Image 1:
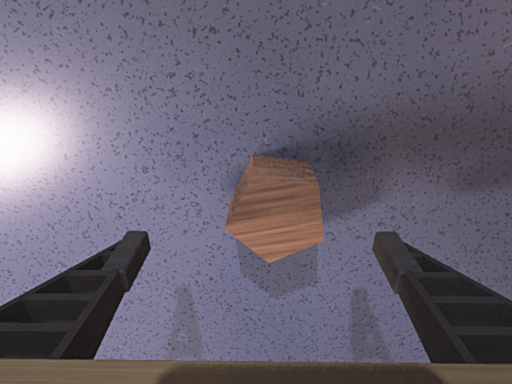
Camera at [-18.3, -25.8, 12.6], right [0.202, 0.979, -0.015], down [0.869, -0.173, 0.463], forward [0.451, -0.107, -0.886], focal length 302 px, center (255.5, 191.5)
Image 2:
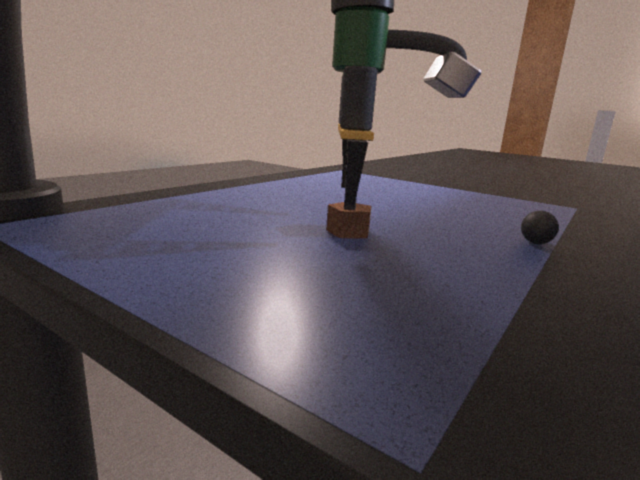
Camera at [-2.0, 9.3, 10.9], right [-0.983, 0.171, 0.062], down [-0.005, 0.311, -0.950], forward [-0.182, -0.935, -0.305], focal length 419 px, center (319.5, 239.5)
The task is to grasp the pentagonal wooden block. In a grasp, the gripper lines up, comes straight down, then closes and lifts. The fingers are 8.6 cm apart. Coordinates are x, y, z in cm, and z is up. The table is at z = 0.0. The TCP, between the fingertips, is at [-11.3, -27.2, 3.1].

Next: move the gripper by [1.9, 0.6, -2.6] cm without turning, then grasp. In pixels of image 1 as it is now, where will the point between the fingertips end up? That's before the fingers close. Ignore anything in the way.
[280, 237]

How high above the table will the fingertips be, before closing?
0.5 cm

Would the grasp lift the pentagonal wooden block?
No.

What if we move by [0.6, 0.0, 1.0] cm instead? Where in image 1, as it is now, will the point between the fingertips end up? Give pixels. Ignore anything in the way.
[264, 270]

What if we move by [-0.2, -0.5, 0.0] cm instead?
[247, 237]

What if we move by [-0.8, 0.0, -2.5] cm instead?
[257, 192]

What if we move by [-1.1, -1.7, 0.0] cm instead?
[211, 223]
